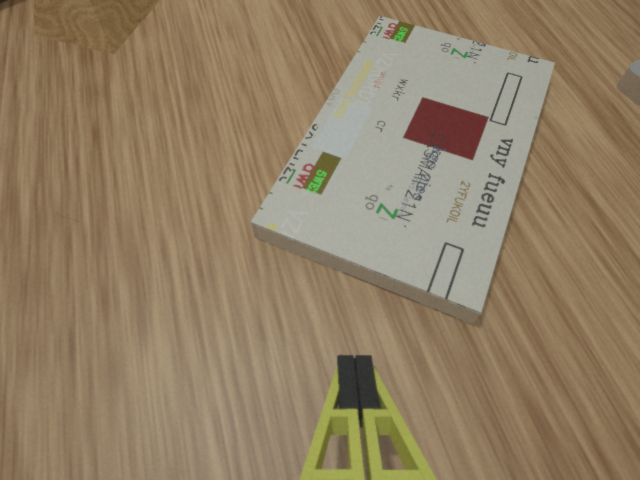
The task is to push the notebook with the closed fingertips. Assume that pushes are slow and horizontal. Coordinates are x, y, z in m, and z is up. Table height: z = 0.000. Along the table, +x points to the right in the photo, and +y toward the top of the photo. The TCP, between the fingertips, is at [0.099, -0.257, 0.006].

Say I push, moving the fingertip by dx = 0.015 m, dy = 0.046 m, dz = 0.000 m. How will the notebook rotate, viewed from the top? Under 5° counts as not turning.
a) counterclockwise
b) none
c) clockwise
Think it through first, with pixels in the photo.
The push goes from [354, 363] to [389, 241].
In the photo, it goes mostly up.
The center of mass is at [417, 142].
The push's line passes through the center of mass.
Pushing up, through the center of mass, slides it with almost no turn.
Answer: b
